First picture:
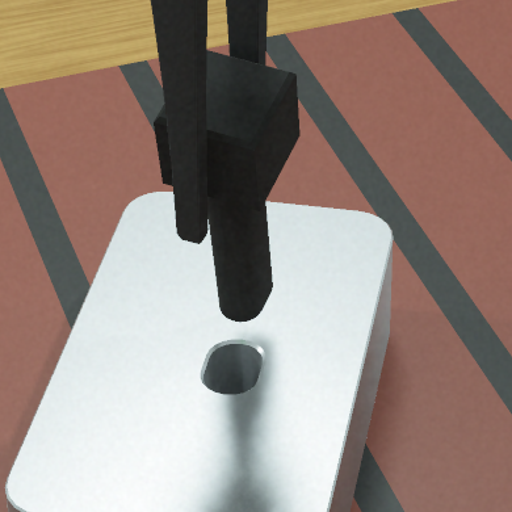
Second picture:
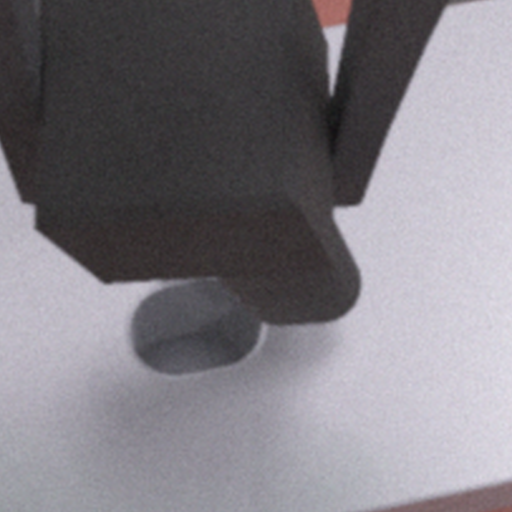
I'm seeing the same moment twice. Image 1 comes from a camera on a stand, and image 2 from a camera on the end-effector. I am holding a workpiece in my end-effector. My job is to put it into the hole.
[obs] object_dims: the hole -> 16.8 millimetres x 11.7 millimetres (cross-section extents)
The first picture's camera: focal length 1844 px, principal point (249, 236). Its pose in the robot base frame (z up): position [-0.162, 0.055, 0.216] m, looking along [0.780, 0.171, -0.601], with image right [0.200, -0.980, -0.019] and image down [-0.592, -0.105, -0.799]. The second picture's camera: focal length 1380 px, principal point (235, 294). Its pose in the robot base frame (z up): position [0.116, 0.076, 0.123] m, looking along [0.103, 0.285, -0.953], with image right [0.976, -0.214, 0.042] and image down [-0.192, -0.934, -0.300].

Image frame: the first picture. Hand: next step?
Swing the workpiece's back end 3° right and 15° away from the camera, pivoting on its bottom. Turn it 12° counterclockwise, as seen from its back end. Shift the workpiece 3.3 mm left and 12.1 mm toward the camera. Then push it straight in.
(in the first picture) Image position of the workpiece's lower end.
(246, 294)
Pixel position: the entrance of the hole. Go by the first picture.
(233, 366)
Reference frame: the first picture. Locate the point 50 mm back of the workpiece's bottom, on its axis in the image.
(230, 142)
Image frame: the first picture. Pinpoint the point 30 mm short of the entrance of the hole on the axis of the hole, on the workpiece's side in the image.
(229, 255)
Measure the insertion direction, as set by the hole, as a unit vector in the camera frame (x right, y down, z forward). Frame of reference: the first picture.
[0.02, 0.80, 0.60]
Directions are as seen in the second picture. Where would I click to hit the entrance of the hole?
(196, 325)
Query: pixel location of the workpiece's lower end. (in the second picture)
(300, 285)
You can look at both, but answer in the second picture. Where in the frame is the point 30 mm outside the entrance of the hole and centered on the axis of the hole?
(200, 245)
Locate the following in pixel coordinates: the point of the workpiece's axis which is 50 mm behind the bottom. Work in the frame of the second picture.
(203, 146)
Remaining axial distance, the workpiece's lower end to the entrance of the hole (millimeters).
9.8 mm
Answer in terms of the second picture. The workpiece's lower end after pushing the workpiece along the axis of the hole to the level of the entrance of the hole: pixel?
(294, 309)
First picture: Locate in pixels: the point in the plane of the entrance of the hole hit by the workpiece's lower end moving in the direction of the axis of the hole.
(247, 329)
